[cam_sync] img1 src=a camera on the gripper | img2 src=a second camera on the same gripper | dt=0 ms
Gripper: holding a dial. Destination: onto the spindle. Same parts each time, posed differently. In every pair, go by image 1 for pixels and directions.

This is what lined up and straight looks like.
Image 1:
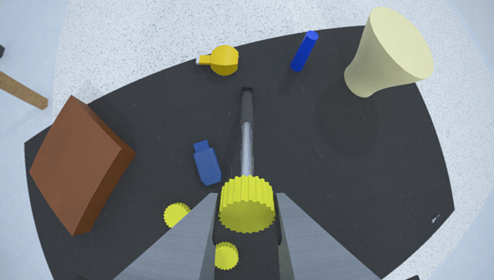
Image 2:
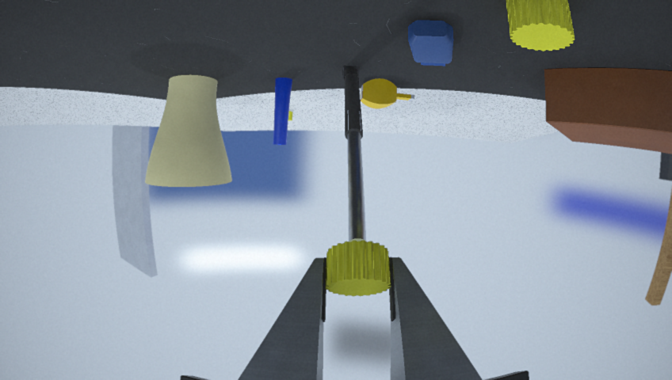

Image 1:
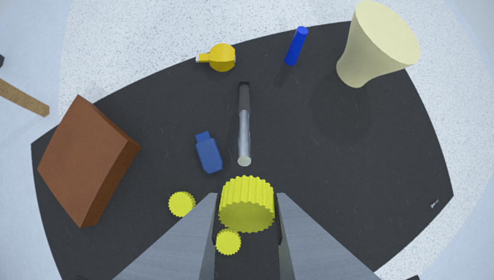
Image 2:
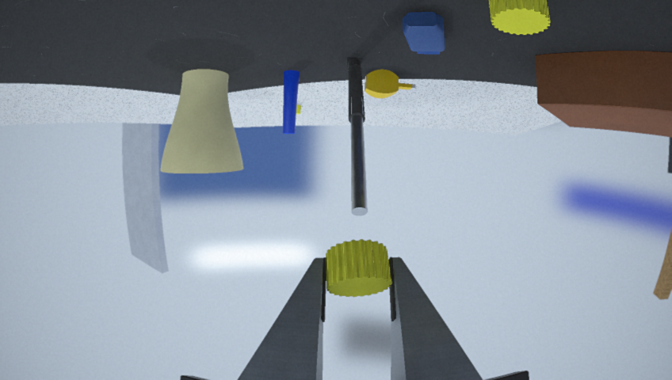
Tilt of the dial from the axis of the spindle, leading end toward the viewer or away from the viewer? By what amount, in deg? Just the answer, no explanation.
2° toward
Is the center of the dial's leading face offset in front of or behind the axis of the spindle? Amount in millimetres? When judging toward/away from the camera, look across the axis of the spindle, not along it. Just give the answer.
3.2 mm behind
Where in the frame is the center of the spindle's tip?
(244, 161)

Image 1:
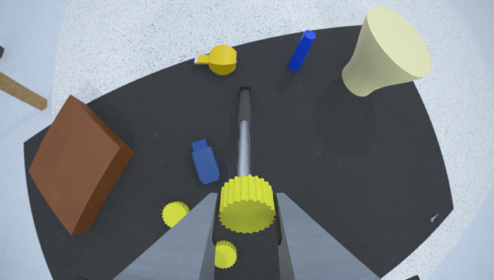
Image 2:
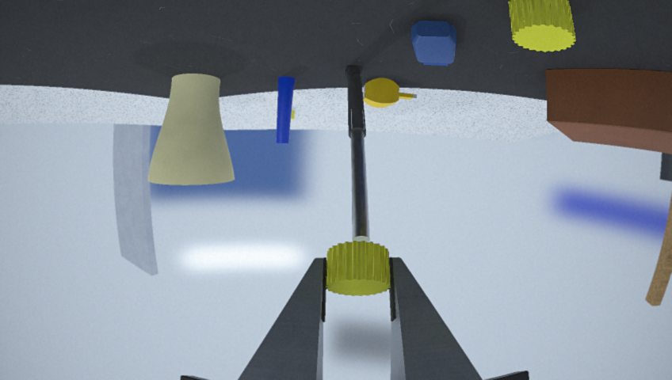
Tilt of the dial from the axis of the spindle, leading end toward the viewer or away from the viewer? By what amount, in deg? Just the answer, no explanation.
1° away
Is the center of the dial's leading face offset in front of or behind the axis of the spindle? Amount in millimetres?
0.7 mm behind
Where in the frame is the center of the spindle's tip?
(243, 183)

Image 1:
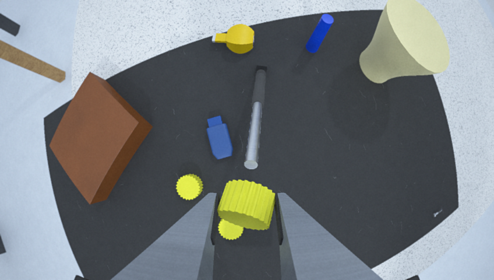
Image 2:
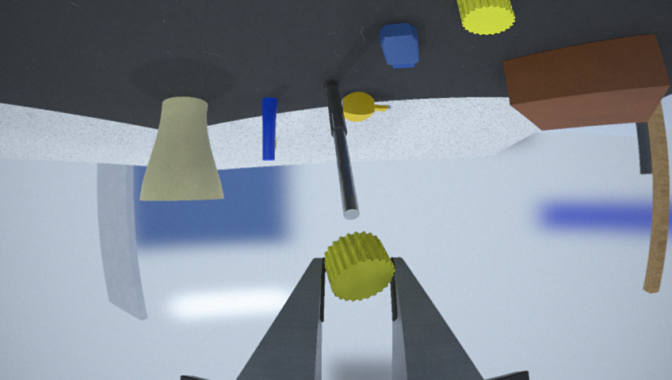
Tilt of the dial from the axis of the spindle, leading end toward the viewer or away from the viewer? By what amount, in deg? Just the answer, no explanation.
13° toward
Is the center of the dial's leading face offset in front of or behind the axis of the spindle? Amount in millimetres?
1.4 mm in front
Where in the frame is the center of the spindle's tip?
(250, 164)
